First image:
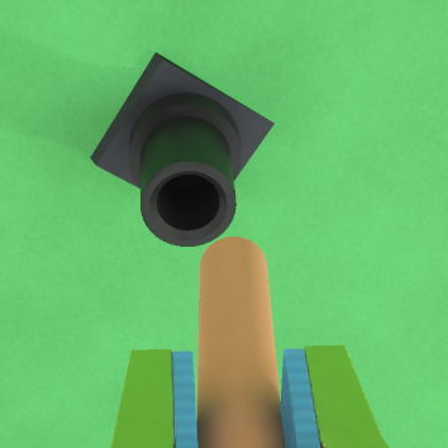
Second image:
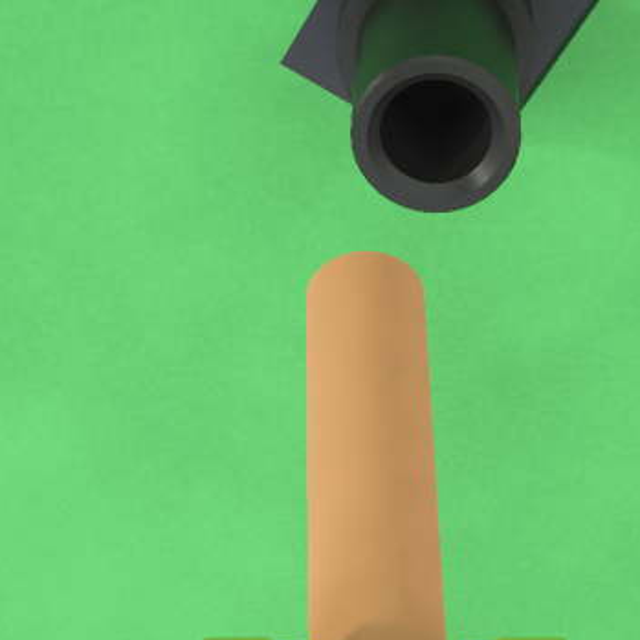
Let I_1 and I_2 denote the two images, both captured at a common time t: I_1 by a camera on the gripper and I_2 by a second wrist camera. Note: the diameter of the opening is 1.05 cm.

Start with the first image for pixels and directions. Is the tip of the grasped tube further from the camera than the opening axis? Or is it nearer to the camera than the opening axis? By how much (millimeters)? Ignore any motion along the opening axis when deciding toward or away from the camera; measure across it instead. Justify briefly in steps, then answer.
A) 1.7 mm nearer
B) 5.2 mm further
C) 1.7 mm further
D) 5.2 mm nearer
The first image: tip at (233, 267), opening at (188, 206)
The second image: tip at (365, 297), opening at (435, 138)
Let g be the gap along the axis, d the offset away from the first image's camera, and s the offset to the right in the first image
s ≈ 6.2 mm
In the first image it looks 9.5 mm out along the axis: 0.48 g + 0.88 d - 0.03 s = 9.5
In the second image it looks 12.9 mm out along the axis: 0.47 g - 0.88 d + 0.07 s = 12.9
Solving: g = 23.3 mm, d = -1.7 mm
Final answer: A
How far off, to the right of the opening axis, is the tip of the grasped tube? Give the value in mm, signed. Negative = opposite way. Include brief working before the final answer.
Tip at (233, 267), opening at (188, 206)
Gap along the axis ≈ 23.3 mm
Pushed straight in, it lands at (224, 193)
Its miss has a component of 37.5 px to the right
Scale that way ≈ 6.09 px/mm
Offset = 37.5 / 6.09 = 6.2 mm
Final answer: 6.2
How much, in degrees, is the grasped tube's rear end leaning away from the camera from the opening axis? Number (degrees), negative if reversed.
-9
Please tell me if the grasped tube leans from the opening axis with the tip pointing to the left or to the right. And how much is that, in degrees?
Right, 2°
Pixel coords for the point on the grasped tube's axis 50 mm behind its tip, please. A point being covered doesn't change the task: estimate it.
(239, 435)
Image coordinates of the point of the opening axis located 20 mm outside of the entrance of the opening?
(192, 270)
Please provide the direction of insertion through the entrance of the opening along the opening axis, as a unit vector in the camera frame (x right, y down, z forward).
[0.00, -0.61, 0.79]
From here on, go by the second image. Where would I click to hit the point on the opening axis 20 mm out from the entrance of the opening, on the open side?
(436, 254)
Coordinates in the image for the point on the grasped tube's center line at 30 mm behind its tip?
(375, 567)
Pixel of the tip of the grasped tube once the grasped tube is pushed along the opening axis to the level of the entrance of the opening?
(371, 160)
